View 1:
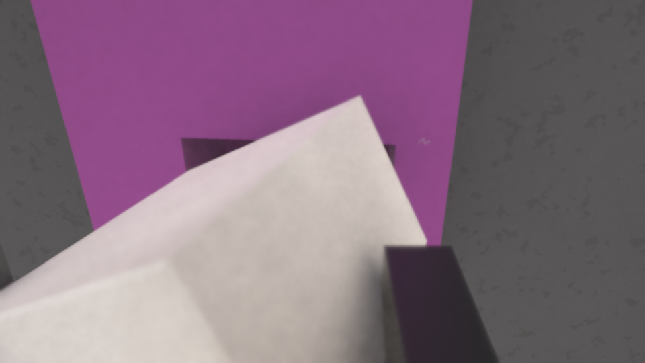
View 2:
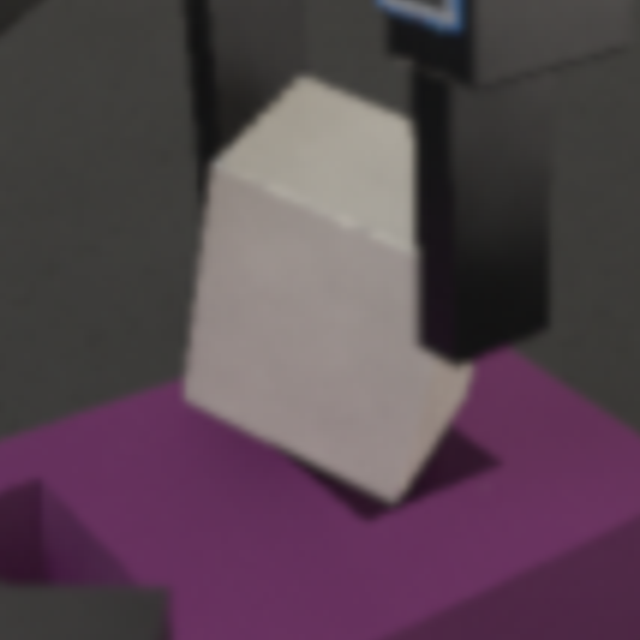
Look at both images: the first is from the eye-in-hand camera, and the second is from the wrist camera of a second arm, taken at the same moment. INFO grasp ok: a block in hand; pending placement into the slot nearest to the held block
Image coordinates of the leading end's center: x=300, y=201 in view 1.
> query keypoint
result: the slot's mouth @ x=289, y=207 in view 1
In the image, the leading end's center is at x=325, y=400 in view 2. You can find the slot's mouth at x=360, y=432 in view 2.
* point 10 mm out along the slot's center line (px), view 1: x=281, y=232
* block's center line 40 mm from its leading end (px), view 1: x=187, y=326
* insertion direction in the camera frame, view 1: [0.10, -0.48, 0.87]
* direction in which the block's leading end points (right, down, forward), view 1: [0.36, -0.40, 0.84]
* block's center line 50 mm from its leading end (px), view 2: x=370, y=195
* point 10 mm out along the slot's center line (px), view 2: x=363, y=388
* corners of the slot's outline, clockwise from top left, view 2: x=222, y=402, x=356, y=355, x=504, y=463, x=365, y=523
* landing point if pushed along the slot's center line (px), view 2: x=324, y=432
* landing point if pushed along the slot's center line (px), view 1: x=305, y=185

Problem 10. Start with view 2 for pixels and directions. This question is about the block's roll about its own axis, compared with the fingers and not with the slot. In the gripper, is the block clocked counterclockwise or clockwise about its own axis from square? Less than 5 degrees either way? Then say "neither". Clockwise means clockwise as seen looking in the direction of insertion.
counterclockwise

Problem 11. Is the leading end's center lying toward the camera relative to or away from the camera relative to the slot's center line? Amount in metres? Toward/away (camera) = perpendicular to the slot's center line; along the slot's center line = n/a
toward, 0.001 m

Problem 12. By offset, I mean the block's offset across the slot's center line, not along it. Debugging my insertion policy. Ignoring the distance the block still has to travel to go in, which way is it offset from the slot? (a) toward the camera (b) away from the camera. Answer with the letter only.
a

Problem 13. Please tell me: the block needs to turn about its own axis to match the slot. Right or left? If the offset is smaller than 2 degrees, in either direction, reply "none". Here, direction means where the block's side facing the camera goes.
left

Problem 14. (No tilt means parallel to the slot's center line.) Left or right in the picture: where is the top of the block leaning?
Right

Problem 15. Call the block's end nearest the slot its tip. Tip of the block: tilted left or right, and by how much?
Left by 7°

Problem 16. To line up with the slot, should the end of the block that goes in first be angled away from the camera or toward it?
toward

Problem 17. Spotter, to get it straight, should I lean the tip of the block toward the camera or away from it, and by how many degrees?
Toward the camera, 14°

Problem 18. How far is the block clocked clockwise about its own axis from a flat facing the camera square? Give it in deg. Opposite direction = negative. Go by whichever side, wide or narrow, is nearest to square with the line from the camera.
18

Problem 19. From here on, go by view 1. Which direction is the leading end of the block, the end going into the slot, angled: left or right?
right

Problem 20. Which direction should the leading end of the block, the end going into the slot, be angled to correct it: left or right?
left
